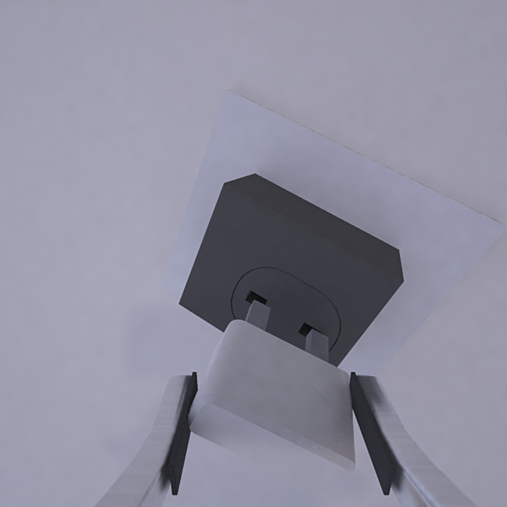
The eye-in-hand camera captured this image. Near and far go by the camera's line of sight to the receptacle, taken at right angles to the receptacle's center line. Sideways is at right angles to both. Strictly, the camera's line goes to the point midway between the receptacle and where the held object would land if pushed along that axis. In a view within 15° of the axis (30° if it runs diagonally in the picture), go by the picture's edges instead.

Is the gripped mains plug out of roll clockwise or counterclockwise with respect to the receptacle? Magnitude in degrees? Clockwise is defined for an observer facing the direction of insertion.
3.1° clockwise
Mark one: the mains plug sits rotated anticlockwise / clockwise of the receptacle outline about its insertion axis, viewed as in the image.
clockwise
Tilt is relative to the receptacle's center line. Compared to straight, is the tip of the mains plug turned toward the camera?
Yes
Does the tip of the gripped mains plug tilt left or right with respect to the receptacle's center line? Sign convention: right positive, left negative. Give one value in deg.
-10.9
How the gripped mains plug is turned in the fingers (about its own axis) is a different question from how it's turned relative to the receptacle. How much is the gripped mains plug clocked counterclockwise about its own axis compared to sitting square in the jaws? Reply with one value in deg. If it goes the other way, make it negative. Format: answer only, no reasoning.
-24.6
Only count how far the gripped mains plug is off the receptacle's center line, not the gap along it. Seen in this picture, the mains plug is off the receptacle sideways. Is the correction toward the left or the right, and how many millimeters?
Toward the left, 3 mm
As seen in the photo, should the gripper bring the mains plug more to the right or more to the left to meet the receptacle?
It should bring it more to the left.
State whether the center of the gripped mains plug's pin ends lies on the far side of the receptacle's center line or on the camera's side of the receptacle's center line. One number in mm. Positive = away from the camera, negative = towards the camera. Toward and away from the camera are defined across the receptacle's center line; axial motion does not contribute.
-1
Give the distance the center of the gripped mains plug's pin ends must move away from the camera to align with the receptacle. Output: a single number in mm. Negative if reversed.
1
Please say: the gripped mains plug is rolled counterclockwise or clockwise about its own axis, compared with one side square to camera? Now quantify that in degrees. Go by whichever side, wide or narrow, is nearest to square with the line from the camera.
20.3° clockwise
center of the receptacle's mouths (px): [282, 316]
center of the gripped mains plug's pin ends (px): [289, 321]
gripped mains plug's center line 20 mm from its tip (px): [281, 367]
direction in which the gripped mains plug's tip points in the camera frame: [0.21, -0.48, 0.85]
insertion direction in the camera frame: [0.35, -0.33, 0.88]
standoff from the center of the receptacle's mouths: 3 mm
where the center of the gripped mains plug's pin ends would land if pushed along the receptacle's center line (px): [291, 317]
